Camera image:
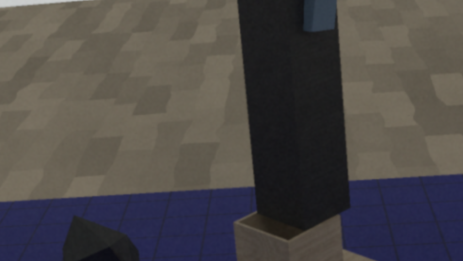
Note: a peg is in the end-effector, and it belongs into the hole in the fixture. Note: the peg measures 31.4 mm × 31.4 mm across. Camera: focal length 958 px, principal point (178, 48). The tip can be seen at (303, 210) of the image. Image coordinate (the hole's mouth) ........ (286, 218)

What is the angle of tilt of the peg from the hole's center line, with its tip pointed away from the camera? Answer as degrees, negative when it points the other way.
0

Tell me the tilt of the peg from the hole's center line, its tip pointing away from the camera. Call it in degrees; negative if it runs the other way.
0

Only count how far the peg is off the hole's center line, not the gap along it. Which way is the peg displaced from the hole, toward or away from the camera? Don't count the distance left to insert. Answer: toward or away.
away

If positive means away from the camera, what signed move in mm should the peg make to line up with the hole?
-7.5 mm

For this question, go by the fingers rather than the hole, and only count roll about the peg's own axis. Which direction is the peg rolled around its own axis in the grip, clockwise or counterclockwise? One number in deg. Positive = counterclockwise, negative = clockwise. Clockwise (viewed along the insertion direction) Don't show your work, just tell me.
-1

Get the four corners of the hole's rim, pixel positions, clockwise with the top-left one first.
(238, 222), (284, 199), (335, 215), (288, 240)

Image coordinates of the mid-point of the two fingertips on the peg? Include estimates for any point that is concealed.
(288, 25)

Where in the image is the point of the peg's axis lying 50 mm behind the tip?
(295, 111)

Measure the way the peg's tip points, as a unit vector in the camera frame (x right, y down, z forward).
[0.11, 0.96, 0.25]

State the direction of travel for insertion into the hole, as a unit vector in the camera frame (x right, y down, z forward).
[0.11, 0.96, 0.25]

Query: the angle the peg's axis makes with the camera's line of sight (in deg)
66°

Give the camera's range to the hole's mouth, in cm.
46.1 cm

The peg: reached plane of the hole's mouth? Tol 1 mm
yes

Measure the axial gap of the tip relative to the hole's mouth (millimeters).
0.2 mm

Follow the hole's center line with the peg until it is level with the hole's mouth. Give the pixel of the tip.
(303, 211)
